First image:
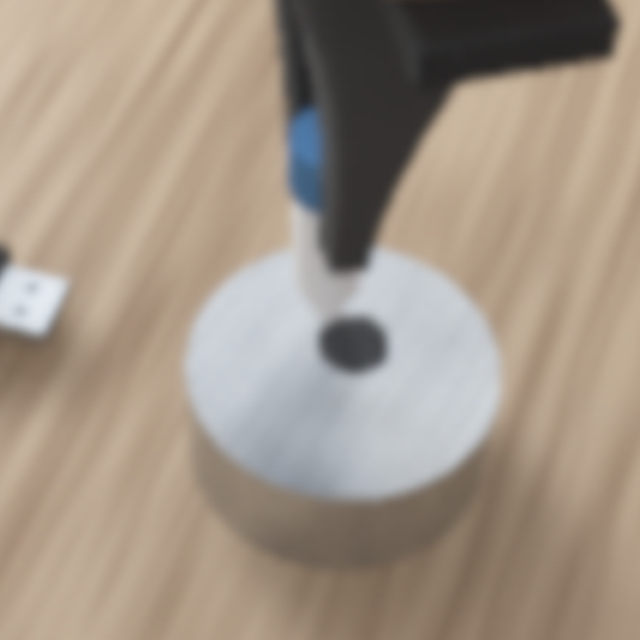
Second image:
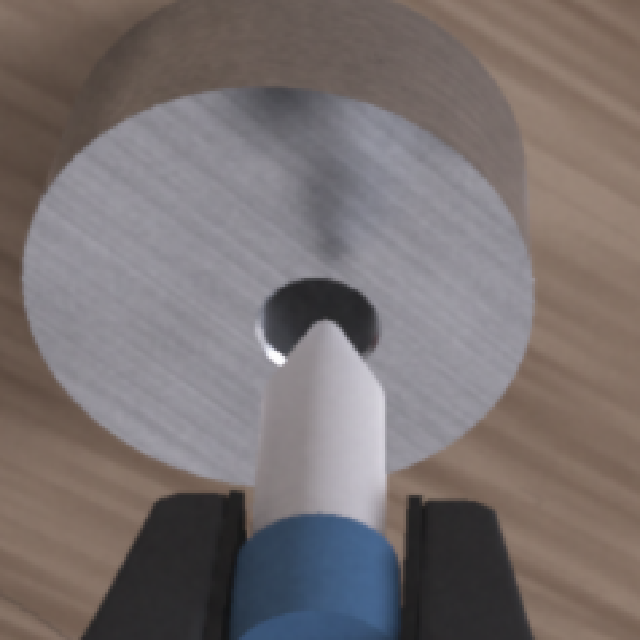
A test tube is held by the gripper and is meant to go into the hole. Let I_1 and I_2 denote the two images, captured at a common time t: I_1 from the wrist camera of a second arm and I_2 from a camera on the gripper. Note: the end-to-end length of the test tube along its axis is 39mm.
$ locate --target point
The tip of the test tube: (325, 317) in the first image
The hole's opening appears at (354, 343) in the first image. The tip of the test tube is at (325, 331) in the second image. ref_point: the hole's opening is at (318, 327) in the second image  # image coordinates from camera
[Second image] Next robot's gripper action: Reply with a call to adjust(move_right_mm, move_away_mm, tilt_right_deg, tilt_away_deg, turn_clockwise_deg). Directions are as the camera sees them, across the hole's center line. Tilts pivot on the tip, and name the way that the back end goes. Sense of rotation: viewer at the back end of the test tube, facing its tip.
adjust(-0.7, 4.9, -3, 0, 0)
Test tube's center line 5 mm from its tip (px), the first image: (326, 296)
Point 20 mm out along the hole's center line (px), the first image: (362, 262)
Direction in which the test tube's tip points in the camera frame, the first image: [0.02, 0.66, 0.75]
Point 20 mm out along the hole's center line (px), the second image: (302, 472)
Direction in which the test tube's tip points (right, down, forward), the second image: [-0.03, -0.52, 0.85]
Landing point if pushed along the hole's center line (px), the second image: (329, 289)
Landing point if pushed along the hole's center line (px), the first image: (323, 342)
